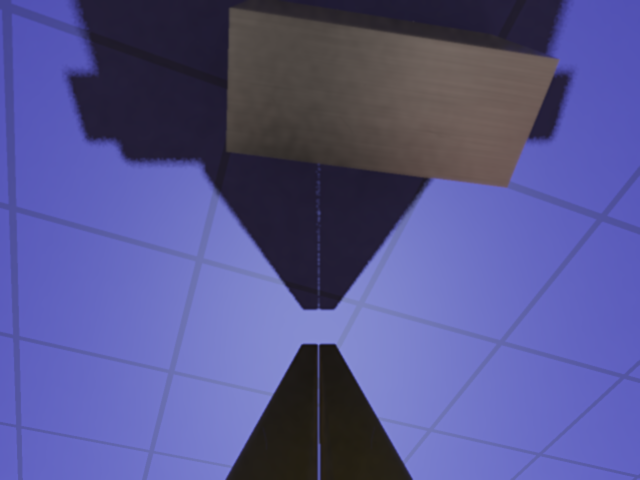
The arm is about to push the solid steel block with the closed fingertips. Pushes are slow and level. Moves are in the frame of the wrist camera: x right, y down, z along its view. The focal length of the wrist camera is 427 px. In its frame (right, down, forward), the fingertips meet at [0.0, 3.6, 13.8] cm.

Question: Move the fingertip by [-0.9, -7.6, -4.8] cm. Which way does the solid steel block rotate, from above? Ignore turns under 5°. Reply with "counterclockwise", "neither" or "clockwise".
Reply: clockwise

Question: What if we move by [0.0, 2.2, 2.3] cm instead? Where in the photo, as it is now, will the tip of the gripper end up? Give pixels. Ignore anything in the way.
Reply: [318, 394]
